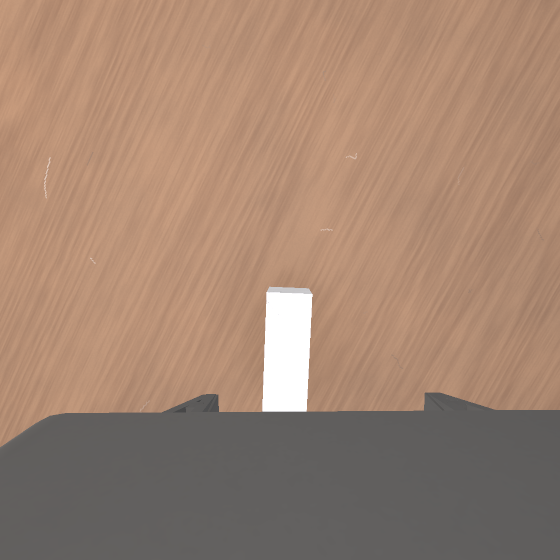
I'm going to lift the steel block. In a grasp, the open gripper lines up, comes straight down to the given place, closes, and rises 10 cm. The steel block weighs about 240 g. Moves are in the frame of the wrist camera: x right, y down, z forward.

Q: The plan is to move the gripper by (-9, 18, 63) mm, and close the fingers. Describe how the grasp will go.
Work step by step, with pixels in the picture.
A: Open fingertips: (225, 395) and (349, 394)
Their height above the table: 14 mm
Way in: clear.
The fingers overlap it by 11 mm from their tips.
Width at the pads: 21 mm
Once gripped, the pads press on it head-on.
Weight: about 240 g
Center of mass: (286, 346), 26 mm horizontally from the middle of where it's gripped
The pads can hold that.
Answer: It's held firmly, and lifts cleanly.

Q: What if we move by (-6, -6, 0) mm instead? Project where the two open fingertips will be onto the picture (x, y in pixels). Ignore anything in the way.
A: (198, 391) and (403, 389)

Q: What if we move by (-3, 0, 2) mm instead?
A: (210, 407) and (410, 406)
